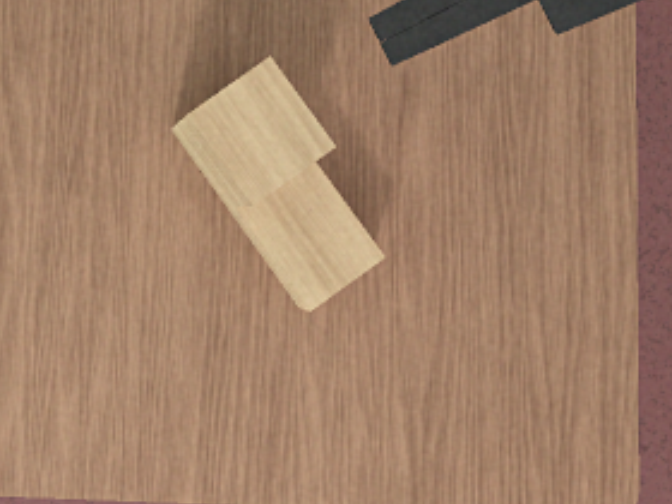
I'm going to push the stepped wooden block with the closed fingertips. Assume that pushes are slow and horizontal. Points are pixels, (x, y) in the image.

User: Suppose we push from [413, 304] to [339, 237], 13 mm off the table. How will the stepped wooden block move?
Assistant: It slides along with almost no turn.
